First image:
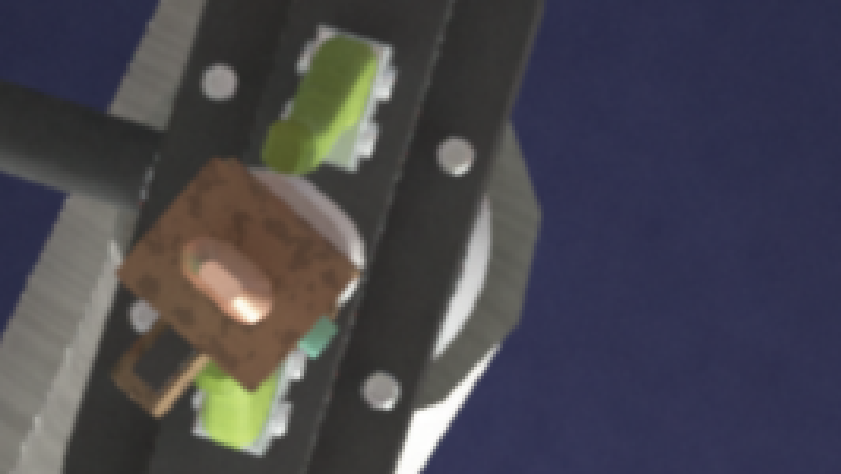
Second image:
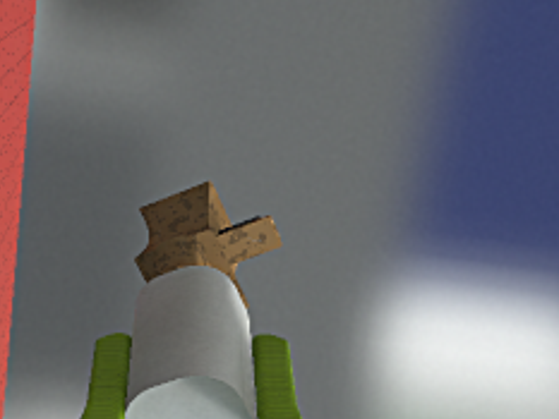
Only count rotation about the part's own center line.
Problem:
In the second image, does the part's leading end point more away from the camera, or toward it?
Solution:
Away
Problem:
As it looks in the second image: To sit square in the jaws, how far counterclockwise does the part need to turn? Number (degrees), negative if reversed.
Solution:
-24
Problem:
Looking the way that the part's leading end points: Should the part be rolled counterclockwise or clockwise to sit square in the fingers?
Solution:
Clockwise
